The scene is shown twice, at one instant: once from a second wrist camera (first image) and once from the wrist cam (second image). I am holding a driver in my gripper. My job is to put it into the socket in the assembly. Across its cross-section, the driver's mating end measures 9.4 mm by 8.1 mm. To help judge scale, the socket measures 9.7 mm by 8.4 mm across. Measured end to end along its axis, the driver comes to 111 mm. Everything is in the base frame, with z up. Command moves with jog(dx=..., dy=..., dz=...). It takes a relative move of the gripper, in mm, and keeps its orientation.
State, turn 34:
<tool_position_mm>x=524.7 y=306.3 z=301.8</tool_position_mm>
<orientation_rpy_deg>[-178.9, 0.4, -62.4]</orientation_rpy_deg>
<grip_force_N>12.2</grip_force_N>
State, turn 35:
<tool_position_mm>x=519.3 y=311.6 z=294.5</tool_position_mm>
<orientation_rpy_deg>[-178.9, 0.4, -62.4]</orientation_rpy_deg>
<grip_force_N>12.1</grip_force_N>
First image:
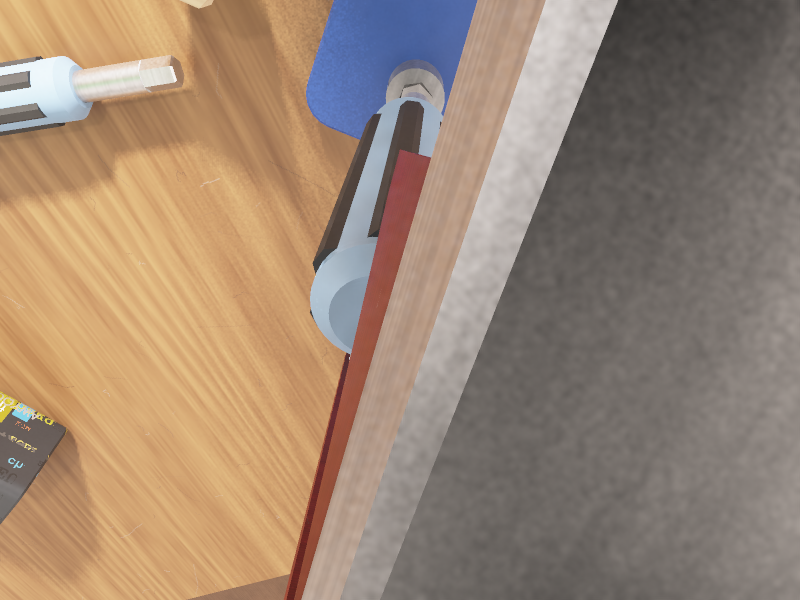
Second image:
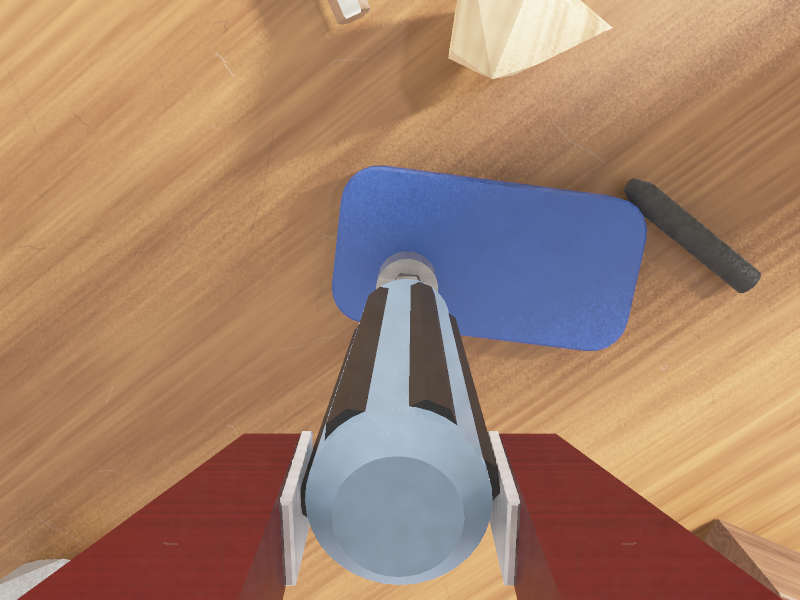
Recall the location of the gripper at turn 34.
x=524.7 y=306.3 z=301.8
